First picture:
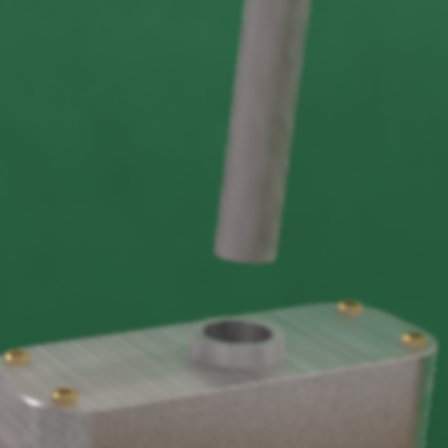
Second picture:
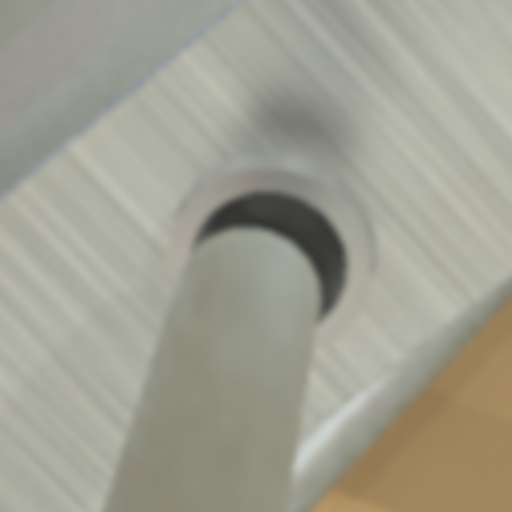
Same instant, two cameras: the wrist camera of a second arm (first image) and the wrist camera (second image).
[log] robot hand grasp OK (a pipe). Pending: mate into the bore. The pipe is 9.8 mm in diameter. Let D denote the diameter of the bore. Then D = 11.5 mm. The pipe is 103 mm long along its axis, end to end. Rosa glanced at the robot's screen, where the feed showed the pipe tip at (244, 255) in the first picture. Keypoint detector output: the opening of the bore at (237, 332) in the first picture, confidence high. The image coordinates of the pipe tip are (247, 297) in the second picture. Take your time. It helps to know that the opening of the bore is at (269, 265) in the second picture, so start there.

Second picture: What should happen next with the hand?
Tilt the pipe's rear end 4° farther from the camera, pivoting on its tip. Shift the pipe 0.8 mm right and 2.2 mm farther from the camera. Then guide it straight in.
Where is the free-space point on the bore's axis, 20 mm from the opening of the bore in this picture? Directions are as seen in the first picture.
(246, 212)
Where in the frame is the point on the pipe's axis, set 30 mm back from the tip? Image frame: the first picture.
(269, 65)
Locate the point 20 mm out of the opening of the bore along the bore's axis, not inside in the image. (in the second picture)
(236, 373)
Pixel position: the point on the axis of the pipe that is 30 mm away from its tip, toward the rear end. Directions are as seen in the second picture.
(209, 458)
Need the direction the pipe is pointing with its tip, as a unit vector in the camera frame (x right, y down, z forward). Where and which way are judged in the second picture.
[-0.08, -0.31, 0.95]
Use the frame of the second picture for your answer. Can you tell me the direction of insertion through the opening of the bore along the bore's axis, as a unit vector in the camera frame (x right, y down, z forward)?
[-0.03, -0.37, 0.93]
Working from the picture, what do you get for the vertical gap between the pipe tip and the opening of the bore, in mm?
12.4 mm
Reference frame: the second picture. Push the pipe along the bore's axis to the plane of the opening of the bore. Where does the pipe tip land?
(267, 235)
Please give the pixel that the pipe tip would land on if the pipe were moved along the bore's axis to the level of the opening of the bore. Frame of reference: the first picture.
(239, 327)
